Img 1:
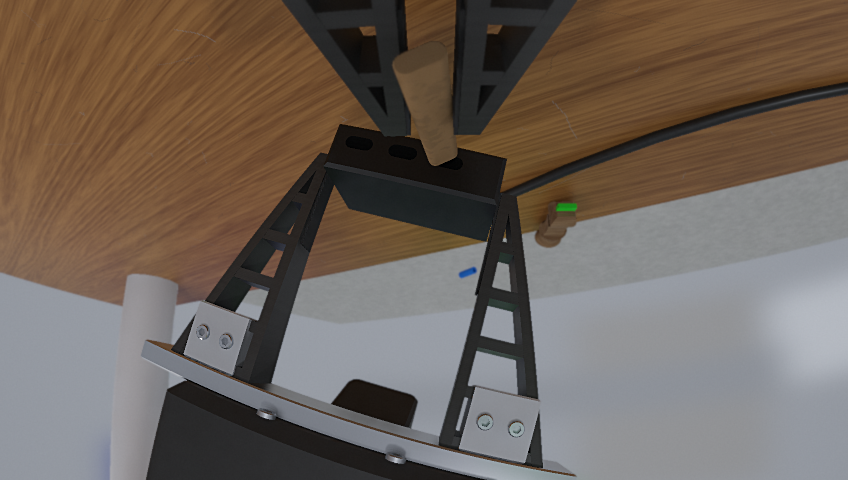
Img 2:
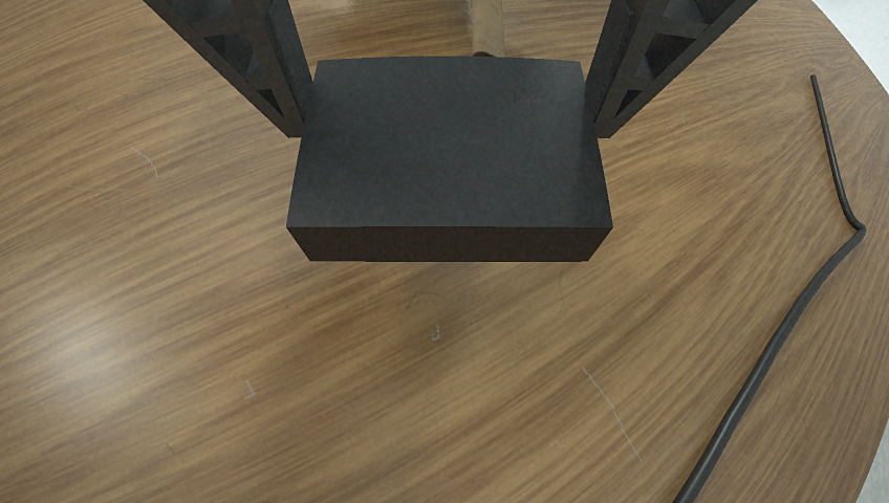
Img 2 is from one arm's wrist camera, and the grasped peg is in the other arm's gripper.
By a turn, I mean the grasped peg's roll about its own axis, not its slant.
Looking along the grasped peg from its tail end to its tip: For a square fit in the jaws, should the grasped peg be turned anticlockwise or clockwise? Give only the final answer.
clockwise

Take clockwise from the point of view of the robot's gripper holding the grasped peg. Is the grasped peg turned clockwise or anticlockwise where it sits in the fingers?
anticlockwise

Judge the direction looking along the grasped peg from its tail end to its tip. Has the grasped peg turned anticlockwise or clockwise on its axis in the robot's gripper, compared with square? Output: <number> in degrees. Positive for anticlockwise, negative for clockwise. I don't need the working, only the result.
+23
